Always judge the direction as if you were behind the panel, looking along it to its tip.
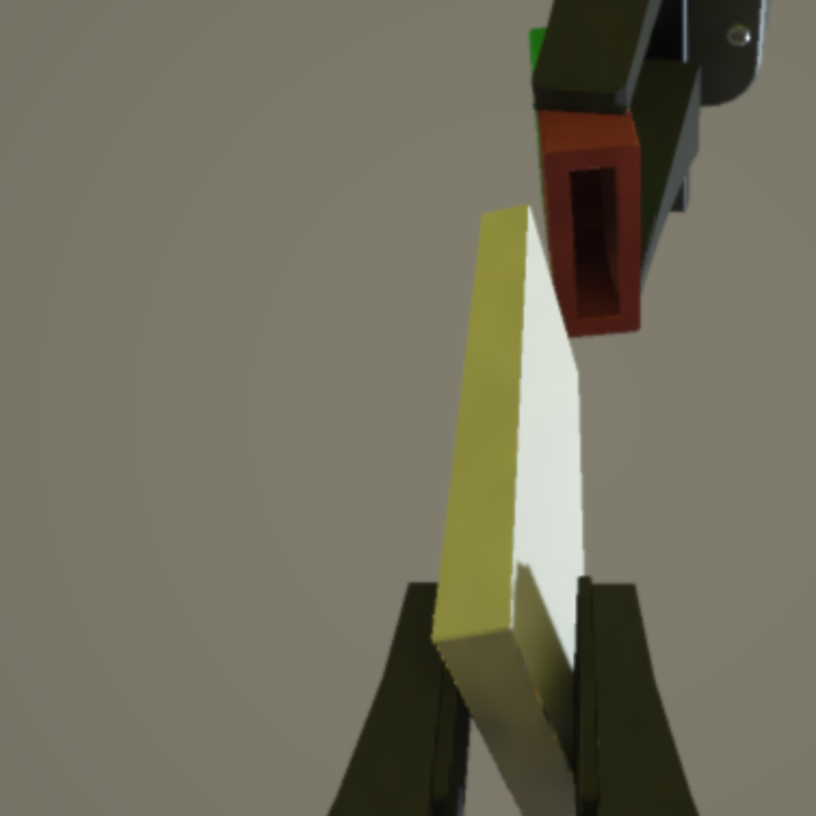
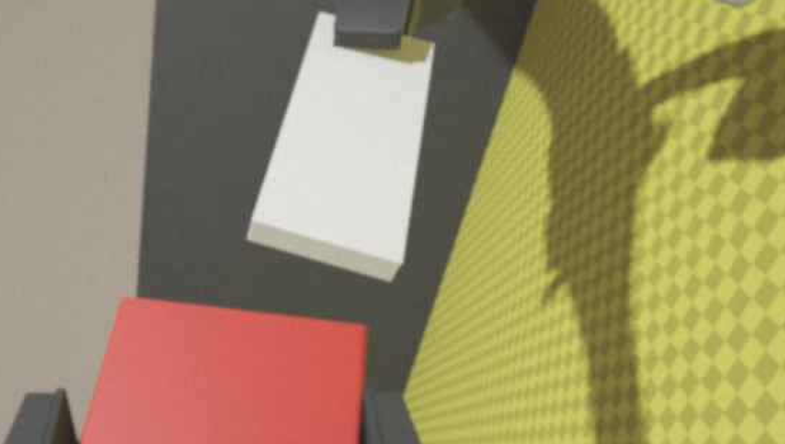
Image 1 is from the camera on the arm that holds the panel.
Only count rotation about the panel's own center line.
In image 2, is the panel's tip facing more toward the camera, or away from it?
Toward
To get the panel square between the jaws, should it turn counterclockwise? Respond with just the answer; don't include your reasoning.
No
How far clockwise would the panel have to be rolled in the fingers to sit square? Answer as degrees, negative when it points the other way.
14
